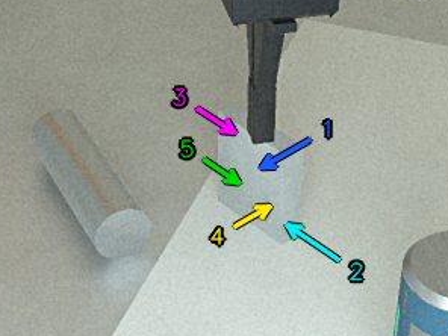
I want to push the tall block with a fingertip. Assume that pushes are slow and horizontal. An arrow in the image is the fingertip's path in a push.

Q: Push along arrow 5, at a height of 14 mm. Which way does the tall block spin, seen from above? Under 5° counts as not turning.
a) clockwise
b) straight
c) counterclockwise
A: b
